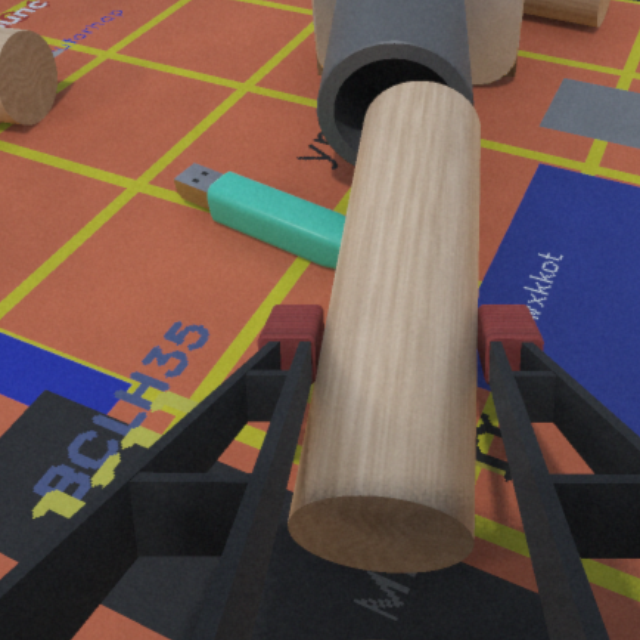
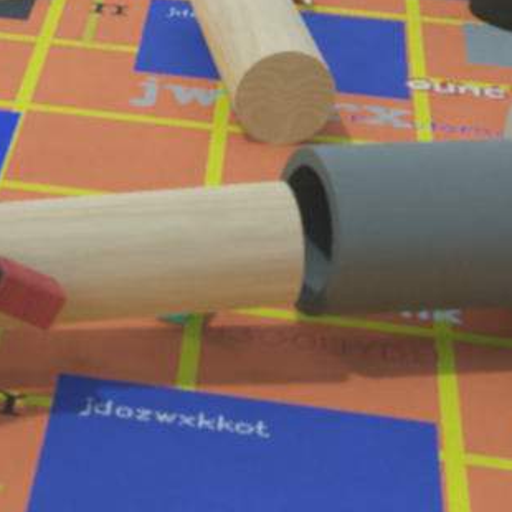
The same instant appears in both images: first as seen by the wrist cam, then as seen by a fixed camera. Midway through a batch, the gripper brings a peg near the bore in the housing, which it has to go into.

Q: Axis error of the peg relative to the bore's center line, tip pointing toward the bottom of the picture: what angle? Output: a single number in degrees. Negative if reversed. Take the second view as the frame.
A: -2
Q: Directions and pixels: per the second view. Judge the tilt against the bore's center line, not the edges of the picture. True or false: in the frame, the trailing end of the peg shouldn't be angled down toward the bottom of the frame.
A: True
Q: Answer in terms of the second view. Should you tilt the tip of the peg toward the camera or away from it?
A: away
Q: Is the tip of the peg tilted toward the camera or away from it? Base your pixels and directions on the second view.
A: toward
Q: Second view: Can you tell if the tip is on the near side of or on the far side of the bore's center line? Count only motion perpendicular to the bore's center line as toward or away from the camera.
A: near side
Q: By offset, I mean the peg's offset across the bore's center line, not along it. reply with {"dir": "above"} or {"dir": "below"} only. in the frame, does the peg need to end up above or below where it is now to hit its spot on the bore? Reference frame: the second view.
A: {"dir": "above"}
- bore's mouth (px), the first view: [395, 114]
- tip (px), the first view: [421, 130]
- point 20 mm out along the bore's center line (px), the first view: [392, 164]
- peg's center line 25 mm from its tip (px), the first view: [414, 204]
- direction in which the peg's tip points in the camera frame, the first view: [0.09, -0.73, 0.68]
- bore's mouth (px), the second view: [305, 231]
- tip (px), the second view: [284, 243]
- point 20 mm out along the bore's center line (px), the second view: [219, 235]
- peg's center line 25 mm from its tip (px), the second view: [172, 252]
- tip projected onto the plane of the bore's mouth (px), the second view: [316, 242]
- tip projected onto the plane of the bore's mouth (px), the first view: [422, 113]
